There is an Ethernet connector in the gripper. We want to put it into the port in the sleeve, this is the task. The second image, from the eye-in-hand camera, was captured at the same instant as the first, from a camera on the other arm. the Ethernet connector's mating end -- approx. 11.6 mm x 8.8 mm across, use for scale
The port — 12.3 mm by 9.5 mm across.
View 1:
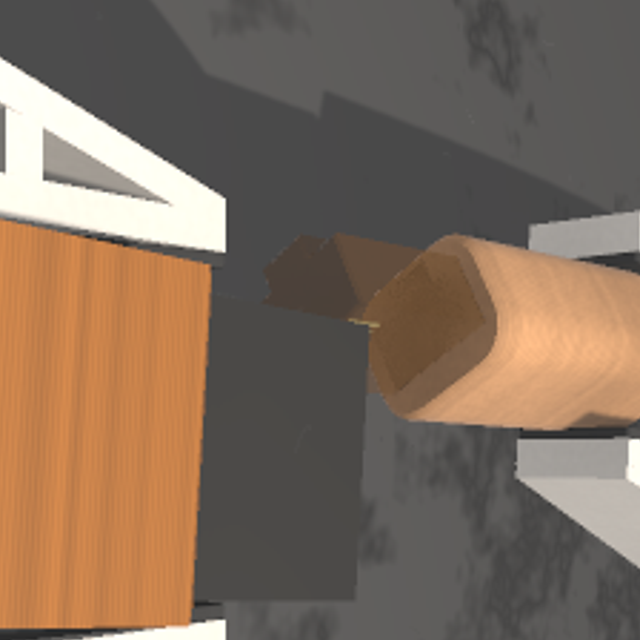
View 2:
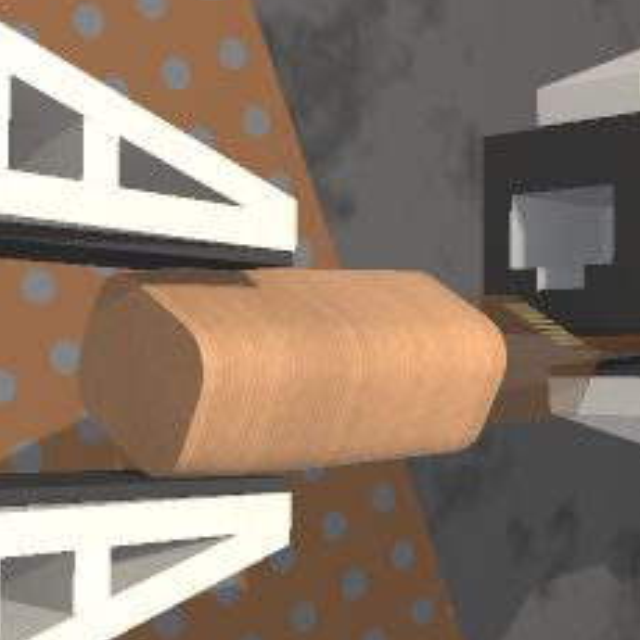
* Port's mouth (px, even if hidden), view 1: (270, 462)
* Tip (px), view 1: (301, 309)
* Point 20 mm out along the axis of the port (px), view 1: (438, 478)
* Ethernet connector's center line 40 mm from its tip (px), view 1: (594, 351)
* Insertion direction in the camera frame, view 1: [-0.71, -0.08, -0.70]
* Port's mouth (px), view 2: (560, 228)
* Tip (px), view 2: (545, 354)
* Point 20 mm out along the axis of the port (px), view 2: (415, 210)
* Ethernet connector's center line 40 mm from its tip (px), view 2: (209, 370)
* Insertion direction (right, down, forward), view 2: [0.71, 0.00, 0.70]
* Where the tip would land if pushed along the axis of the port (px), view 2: (560, 355)
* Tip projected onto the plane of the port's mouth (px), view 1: (280, 305)
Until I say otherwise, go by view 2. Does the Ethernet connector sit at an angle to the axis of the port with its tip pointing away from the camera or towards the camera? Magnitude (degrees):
0°
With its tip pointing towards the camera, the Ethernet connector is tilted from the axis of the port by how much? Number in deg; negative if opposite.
0
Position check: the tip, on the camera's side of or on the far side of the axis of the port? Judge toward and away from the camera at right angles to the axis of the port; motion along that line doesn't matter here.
Camera's side
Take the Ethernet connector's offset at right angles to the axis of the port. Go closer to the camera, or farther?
Farther.
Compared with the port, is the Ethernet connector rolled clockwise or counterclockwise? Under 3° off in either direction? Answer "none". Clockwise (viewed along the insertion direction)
Clockwise
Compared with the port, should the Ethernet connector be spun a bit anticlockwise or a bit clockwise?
anticlockwise
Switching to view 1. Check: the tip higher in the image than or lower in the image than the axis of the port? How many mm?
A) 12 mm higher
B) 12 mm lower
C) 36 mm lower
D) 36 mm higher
A
